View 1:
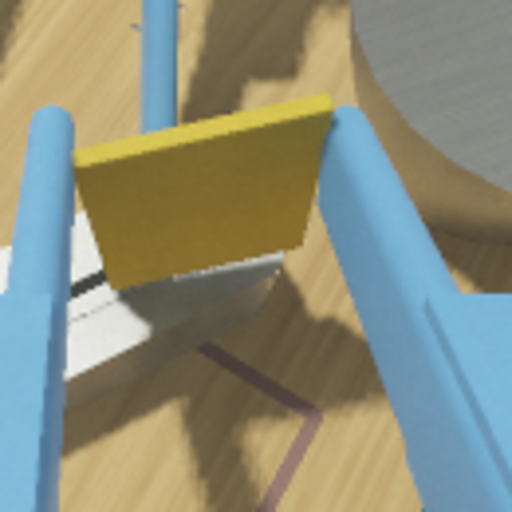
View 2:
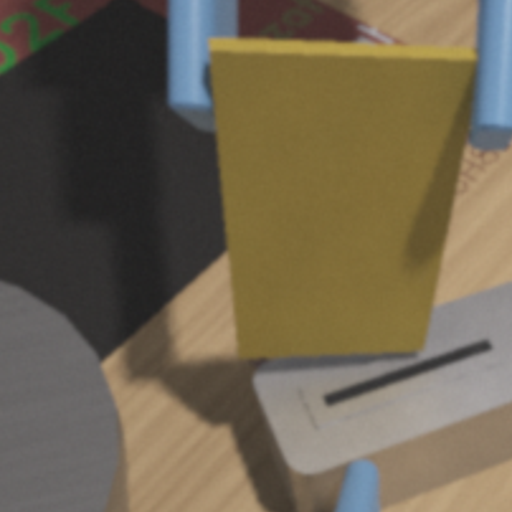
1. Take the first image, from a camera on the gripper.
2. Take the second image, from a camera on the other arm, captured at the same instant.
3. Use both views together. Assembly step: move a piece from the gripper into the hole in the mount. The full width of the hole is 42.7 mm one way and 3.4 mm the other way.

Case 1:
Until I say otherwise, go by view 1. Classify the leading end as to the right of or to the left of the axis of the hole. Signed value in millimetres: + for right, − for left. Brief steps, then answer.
Leading end at [204, 262], hole at [121, 267]
Gap along the axis ≈ 5.6 mm
Pushed straight in, it lands at [202, 271]
Its miss has a component of 80.7 px right
Scale that way ≈ 4.52 px/mm
Offset = 80.7 / 4.52 = 17.9 mm
Final answer: 17.9
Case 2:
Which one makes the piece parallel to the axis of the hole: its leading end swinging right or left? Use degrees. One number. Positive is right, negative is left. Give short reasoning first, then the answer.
Leading end at [204, 262]
50 mm back along its center line: [202, 183]
If it were straight, that would be at [227, 167]
The difference has a component of 23.1 px left
At about 5.67 px/mm, that's 23.1 / 5.67 = 4.1 mm
Its top leans asin(4.1 / 50) = 5° that way, so its leading end points right
Final answer: -5
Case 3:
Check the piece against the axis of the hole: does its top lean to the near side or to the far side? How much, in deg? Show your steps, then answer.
If it were straight, the piece would be seen about 20° from end-on
It's seen about 16° from end-on
Its top leans 20 - 16 = 4° to the near side, so its leading end points to the far side
Final answer: near side, 4°
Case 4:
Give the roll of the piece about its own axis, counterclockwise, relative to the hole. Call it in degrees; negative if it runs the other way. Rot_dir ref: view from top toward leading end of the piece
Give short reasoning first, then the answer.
Across its leading end, its midline runs from [109, 284] to [300, 241]
Matched to the hole, that would run from [118, 308] to [289, 217]
So it's rolled about 15° clockwise
Final answer: -15
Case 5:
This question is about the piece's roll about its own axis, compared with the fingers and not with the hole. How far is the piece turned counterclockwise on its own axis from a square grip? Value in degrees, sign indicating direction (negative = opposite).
12
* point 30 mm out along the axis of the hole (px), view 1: [124, 216]
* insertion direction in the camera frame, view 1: [0.00, 0.45, 0.89]
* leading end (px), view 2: [332, 350]
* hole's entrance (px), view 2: [409, 371]
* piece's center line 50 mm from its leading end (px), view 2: [342, 173]
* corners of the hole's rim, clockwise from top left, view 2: [321, 395], [487, 338], [493, 349], [327, 407]
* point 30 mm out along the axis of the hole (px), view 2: [412, 287]
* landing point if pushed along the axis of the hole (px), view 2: [333, 364]
